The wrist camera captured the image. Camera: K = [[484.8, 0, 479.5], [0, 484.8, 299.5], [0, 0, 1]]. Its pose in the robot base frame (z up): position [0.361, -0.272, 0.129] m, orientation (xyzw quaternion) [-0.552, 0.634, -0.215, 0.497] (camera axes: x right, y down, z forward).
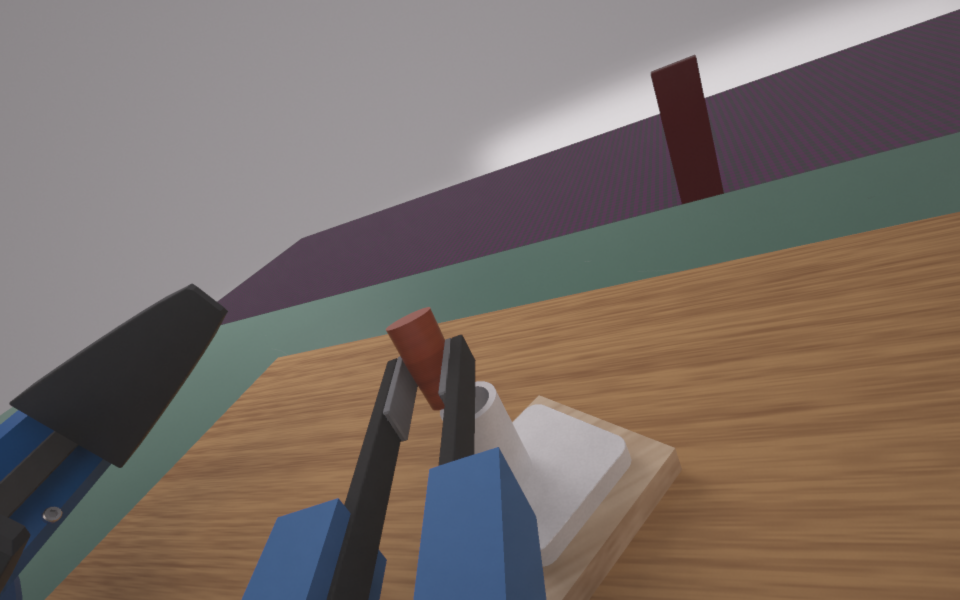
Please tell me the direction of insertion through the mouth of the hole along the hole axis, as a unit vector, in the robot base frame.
[0.00, 0.00, -1.00]
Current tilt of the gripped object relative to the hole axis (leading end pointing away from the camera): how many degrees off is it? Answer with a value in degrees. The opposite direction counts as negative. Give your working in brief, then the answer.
If it were straight, the gripped object would be seen about 57° from end-on
It's seen about 71° from end-on
Its top leans 71 - 57 = 14° away from the camera, so its leading end points towards the camera
So: -14
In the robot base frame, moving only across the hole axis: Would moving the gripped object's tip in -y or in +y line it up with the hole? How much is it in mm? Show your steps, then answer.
Move right ≈ 4.3 mm, along [0.44, -0.90, 0.00]
Move away from the camera ≈ -1.3 mm, along [0.90, 0.44, 0.00]
y: 4.3 × -0.9 + -1.3 × 0.44 = -4.4 mm
So: 4.4 mm -y
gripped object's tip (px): [449, 399]
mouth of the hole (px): [467, 402]
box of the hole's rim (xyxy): [446, 386, 489, 419]
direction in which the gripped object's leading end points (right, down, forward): [0.42, 0.89, 0.18]
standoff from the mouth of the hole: 3.2 mm
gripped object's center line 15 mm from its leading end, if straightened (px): [426, 359]
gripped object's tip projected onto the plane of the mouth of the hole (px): [453, 407]
